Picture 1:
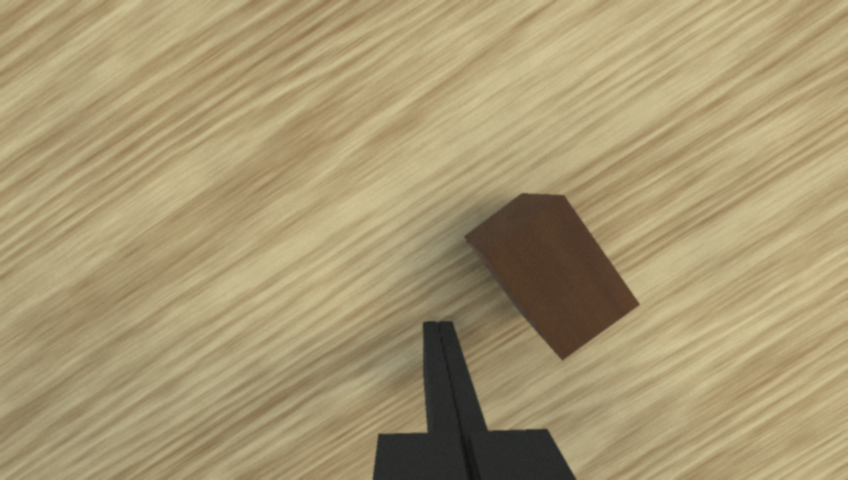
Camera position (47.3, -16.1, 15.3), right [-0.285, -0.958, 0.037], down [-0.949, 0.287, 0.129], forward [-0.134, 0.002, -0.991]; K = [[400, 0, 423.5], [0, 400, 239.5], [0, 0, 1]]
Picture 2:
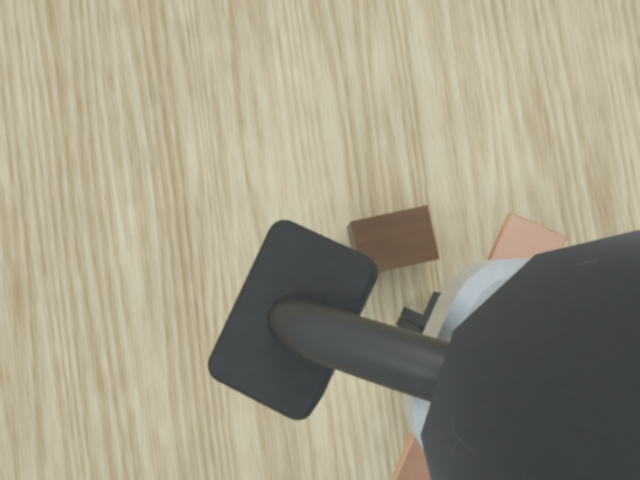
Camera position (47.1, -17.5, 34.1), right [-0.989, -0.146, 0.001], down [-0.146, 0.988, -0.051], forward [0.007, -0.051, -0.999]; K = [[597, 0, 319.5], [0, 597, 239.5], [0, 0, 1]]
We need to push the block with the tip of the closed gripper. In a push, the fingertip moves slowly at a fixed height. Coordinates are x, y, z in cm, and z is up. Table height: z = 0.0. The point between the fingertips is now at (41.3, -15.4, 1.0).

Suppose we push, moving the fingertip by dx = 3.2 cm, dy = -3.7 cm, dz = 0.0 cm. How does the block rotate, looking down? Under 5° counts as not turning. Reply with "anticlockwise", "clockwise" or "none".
clockwise

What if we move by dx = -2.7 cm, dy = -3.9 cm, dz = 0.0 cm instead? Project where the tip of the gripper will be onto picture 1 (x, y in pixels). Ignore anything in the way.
(556, 385)
